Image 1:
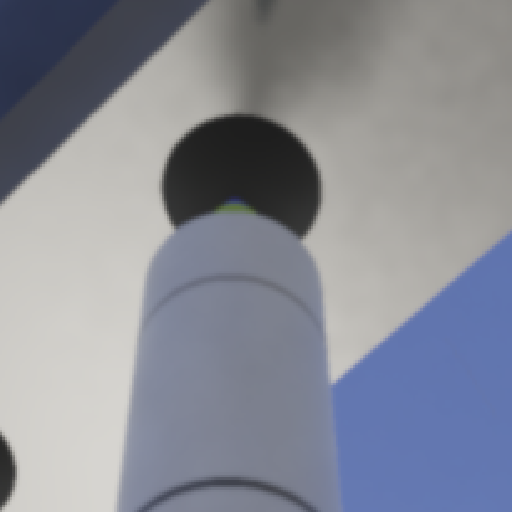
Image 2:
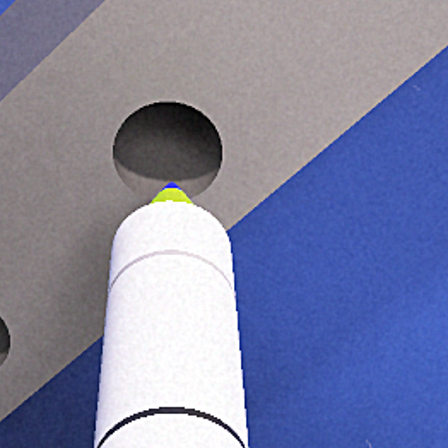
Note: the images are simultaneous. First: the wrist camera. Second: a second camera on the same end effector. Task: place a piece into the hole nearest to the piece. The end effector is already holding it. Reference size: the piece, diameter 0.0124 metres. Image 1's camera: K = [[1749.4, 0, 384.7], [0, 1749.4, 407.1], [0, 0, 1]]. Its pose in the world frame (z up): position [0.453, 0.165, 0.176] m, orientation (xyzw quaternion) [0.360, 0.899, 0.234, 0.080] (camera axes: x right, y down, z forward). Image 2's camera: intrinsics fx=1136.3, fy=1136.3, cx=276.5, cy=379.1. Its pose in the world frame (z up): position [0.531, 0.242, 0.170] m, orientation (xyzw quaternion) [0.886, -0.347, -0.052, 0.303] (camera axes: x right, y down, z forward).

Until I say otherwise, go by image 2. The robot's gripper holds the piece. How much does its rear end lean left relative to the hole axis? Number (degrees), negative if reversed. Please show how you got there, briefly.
Leading end at [171, 187]
30 mm back along its center line: [171, 325]
If it were straight, that would be at [185, 325]
The difference has a component of 13.5 px left
At about 10.62 px/mm, that's 13.5 / 10.62 = 1.3 mm
Its rear end leans asin(1.3 / 30) = 2° that way, so its leading end points right
So: 2
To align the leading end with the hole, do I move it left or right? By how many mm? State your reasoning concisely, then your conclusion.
Leading end at [171, 187], hole at [168, 153]
Gap along the axis ≈ 6.5 mm
Pushed straight in, it lands at [169, 163]
Its miss has a component of 0.5 px right
Scale that way ≈ 8.34 px/mm
Offset = 0.5 / 8.34 = 0.1 mm
So: 0.1 mm left
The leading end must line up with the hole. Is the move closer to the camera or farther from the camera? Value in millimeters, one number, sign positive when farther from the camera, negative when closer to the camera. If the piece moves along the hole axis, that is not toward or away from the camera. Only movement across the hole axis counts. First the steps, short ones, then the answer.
Image 2: leading end at [171, 187], hole at [168, 153]
Image 1: leading end at [235, 206], hole at [241, 190]
Let g be the gap along the axis, d the offset away from image 2's camera, and s the offset to the right in image 2
s ≈ 0.1 mm
In image 2 it looks 3.8 mm out along the axis: 0.41 g + 0.91 d = 3.8
In image 1 it looks 1.3 mm out along the axis: 0.37 g - 0.9 d + 0.22 s = 1.3
Solving: g = 6.5 mm, d = 1.2 mm
So: -1.2
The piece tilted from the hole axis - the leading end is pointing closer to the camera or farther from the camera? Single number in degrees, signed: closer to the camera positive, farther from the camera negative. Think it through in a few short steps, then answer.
If it were straight, the piece would be seen about 26° from end-on
It's seen about 25° from end-on
Its rear end leans 26 - 25 = 1° closer to the camera, so its leading end points farther from the camera
So: -1
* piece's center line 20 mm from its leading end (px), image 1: [232, 318]
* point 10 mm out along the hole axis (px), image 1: [235, 239]
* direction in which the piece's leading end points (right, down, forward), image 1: [-0.07, -0.48, 0.88]
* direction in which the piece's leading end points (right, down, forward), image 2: [-0.08, -0.57, 0.82]
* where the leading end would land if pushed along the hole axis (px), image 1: [239, 176]
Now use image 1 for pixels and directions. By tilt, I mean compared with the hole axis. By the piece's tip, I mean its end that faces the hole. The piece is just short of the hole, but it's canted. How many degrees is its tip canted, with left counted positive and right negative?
+2°
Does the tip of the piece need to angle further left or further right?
Further right
